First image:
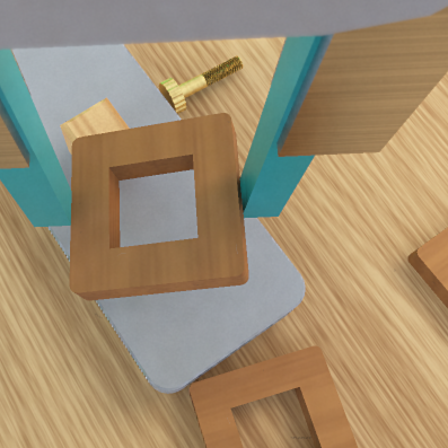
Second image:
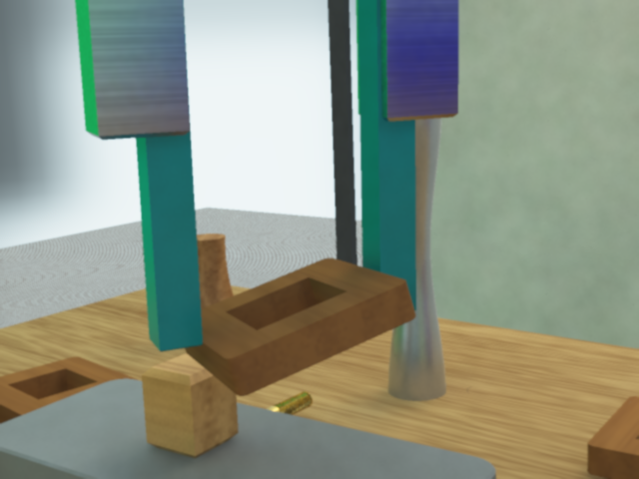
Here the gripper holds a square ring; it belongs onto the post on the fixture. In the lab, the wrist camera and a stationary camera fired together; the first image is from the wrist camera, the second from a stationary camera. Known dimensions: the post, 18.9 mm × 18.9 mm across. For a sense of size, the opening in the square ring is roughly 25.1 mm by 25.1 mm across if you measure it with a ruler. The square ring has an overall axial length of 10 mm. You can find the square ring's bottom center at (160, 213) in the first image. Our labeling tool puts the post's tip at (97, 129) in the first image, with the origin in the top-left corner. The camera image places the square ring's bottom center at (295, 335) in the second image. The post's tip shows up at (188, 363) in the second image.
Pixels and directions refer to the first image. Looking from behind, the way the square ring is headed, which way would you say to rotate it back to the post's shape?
Counterclockwise.
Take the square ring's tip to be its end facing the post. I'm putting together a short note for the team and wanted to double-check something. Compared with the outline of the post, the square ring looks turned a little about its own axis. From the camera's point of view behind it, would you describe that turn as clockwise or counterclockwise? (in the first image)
Clockwise
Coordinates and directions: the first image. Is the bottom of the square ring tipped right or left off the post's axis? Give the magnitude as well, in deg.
14.0 degrees right
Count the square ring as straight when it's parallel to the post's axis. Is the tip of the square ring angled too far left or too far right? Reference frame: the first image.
Too far right
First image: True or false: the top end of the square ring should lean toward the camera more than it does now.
True
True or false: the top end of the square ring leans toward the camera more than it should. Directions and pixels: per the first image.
False
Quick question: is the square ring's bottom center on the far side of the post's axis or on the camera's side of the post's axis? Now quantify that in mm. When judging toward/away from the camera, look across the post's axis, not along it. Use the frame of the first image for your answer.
37.7 mm to the camera's side
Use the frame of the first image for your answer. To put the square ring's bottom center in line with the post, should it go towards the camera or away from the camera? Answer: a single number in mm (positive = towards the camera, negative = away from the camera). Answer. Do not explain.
-37.7
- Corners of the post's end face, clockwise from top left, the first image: (67, 124), (104, 101), (128, 134), (90, 157)
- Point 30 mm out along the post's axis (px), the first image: (86, 81)
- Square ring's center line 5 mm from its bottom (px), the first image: (155, 207)
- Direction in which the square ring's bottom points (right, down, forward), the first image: [0.27, 0.34, 0.90]
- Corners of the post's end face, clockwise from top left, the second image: (151, 367), (186, 353), (224, 360), (189, 375)
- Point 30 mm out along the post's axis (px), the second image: (181, 262)
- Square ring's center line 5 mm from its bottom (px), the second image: (289, 318)
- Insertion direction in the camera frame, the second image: [0.04, 0.98, 0.18]
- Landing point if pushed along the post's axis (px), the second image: (297, 389)
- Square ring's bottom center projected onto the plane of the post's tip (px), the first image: (160, 228)
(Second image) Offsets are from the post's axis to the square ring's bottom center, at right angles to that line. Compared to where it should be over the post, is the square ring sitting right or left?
right
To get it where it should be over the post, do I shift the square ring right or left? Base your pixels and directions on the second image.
left
